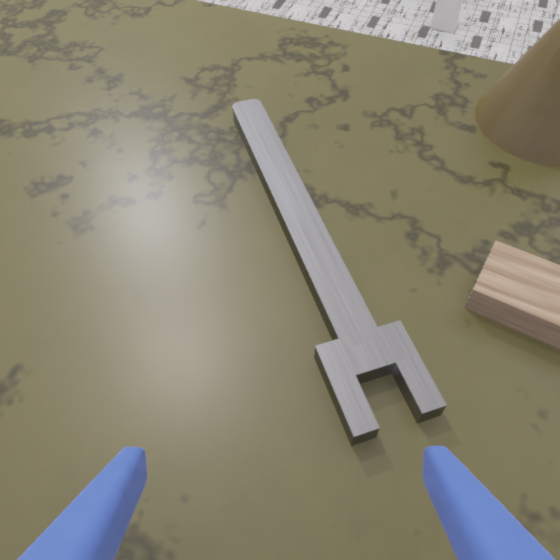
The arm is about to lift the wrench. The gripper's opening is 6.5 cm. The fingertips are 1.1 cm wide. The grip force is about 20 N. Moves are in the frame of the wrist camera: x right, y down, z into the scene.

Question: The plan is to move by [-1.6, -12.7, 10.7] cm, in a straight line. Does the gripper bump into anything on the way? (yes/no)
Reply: no
